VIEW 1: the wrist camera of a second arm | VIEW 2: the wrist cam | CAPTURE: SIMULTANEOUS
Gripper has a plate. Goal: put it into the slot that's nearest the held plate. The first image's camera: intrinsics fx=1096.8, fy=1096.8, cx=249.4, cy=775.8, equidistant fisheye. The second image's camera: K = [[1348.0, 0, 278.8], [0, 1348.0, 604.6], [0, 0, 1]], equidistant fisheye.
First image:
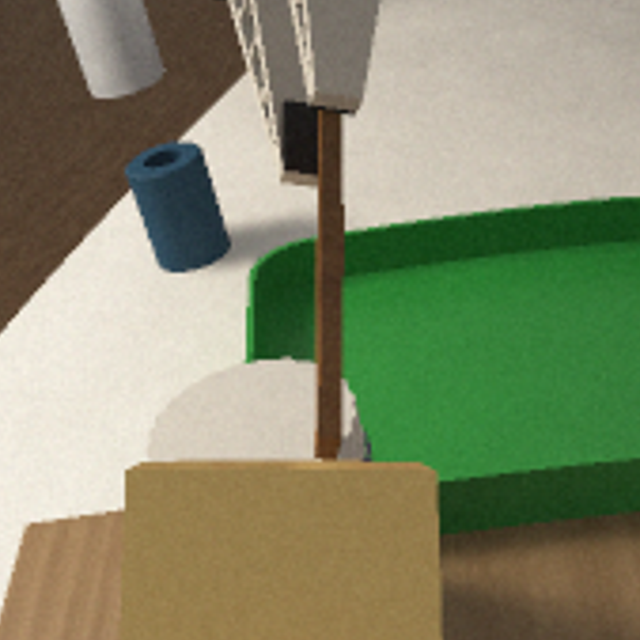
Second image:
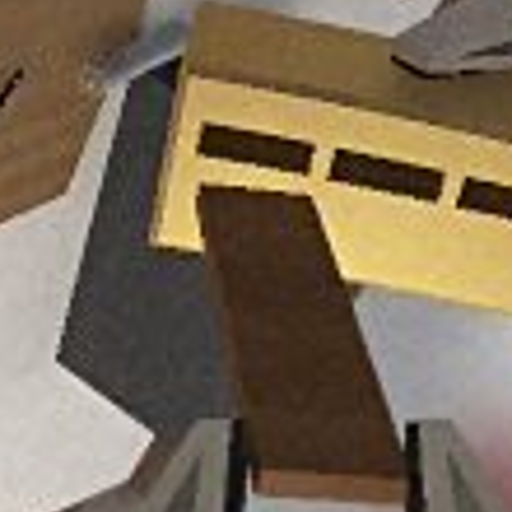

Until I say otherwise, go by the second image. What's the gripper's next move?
Tilt the plate's rear end 10° left, pivoting on its tip. Move the plate 3.0 mm to the far side. Then push it straight in.
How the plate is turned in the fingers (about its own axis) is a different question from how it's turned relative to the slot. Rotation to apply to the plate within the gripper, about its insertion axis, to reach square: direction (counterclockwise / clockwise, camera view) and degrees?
counterclockwise, 13°
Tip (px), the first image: (328, 449)
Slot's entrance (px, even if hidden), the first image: (310, 593)
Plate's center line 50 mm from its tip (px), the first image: (329, 180)
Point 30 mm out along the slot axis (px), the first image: (309, 422)
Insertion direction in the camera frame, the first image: [-0.01, 1.00, -0.09]
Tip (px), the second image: (253, 199)
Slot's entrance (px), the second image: (255, 148)
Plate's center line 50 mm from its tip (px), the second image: (308, 395)
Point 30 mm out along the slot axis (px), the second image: (246, 232)
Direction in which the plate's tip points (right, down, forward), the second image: [-0.14, -0.69, 0.71]
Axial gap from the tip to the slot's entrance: 25.0 mm
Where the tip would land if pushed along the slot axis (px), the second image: (260, 132)
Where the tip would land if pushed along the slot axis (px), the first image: (329, 593)
